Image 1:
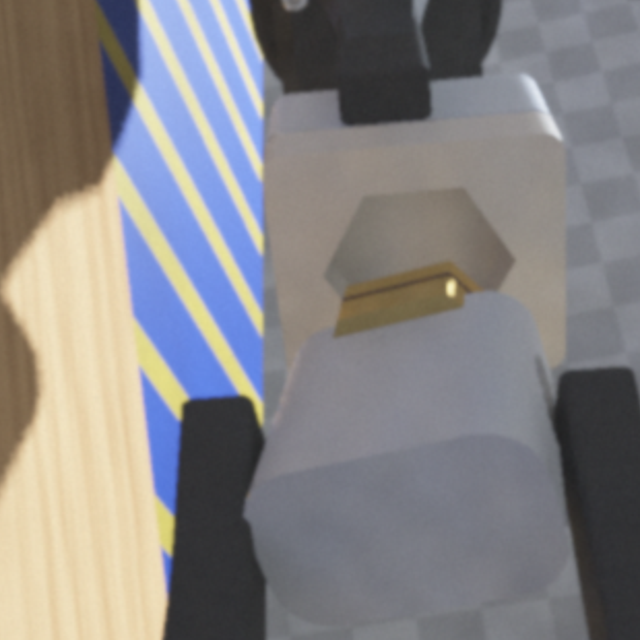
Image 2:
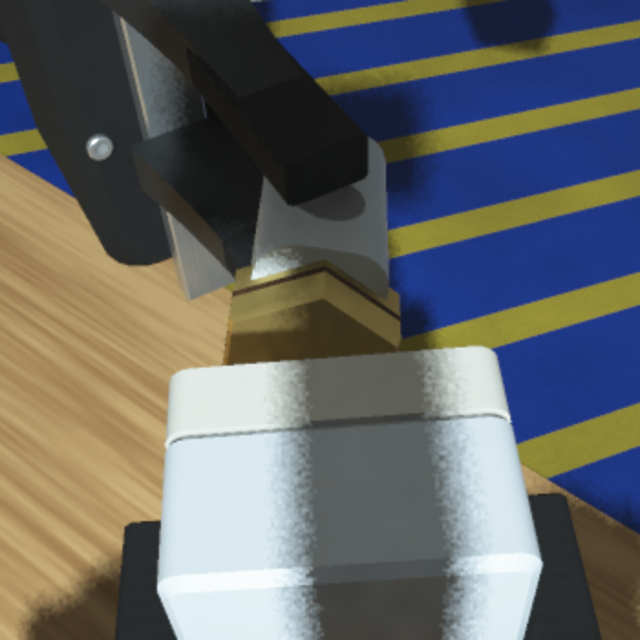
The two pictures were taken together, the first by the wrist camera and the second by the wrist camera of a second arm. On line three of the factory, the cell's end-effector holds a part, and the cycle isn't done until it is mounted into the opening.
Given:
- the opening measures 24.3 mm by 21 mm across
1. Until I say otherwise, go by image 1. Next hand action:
Tilt the part's rear end 6° to the right and 5° away from the viewer, pivoting on its leading end. Roll it 13° clockwise, as seen from its rear end. Shift the part 3 mm toward the viewer. Then slide it straight in.
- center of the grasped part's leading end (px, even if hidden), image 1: [425, 349]
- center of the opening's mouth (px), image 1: [419, 268]
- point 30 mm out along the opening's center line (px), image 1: [436, 407]
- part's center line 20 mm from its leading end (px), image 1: [414, 445]
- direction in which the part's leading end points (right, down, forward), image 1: [0.13, -0.40, 0.91]
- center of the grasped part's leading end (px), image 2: [307, 368]
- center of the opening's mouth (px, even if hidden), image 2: [338, 461]
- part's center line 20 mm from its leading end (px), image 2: [313, 268]
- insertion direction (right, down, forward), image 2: [0.02, 0.78, -0.62]
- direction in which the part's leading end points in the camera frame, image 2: [-0.06, 0.71, -0.70]
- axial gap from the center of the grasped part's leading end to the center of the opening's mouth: 14 mm
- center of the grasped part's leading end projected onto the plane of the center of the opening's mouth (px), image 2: [312, 464]
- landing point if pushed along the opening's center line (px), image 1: [418, 289]
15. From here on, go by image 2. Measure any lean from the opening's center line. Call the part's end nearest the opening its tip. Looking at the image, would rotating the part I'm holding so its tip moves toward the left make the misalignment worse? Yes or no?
Yes
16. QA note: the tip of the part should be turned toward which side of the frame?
Right
